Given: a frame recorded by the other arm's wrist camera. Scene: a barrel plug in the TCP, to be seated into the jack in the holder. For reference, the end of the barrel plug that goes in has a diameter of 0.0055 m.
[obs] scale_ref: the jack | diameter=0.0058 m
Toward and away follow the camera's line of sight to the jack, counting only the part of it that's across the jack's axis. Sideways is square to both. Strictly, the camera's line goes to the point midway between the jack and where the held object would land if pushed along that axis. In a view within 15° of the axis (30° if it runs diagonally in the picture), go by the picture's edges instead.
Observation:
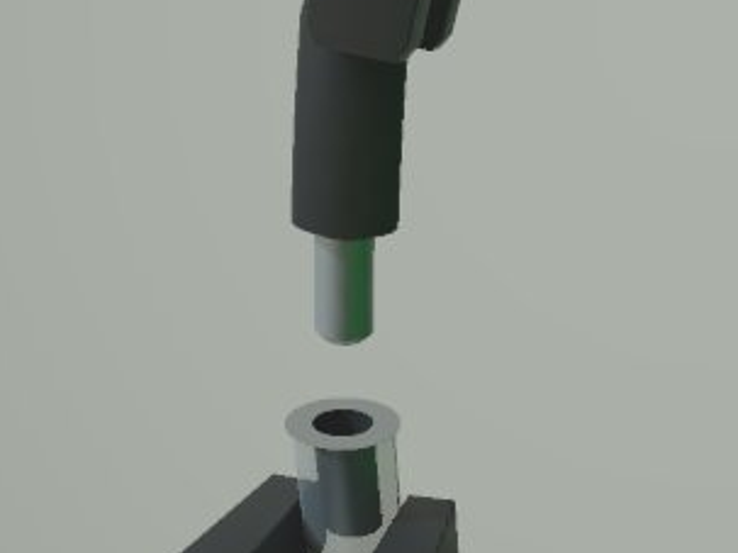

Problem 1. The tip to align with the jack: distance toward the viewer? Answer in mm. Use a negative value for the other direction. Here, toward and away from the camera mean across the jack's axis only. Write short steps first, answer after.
Tip at [344, 337], jack at [342, 422]
Gap along the axis ≈ 7.9 mm
Pushed straight in, it lands at [349, 414]
Its miss has a component of 8.4 px away from the viewer
Scale that way ≈ 4.66 px/mm
Offset = 8.4 / 4.66 = 1.8 mm
Answer: 1.8
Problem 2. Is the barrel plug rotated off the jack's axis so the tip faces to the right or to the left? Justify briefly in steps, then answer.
Tip at [344, 337]
20 mm back along its center line: [348, 123]
If it were straight, that would be at [337, 122]
The difference has a component of 10.7 px to the right
At about 11.18 px/mm, that's 10.7 / 11.18 = 1.0 mm
Its back end leans asin(1.0 / 20) = 3° that way, so its tip points to the left
Answer: Left
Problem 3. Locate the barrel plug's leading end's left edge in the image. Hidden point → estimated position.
[323, 336]
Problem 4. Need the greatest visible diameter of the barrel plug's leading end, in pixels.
41
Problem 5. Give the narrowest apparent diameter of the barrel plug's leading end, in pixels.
16
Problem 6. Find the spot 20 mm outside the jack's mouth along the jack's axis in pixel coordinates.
[331, 215]
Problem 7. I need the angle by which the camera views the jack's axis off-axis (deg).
64
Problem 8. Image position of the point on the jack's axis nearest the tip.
[336, 344]
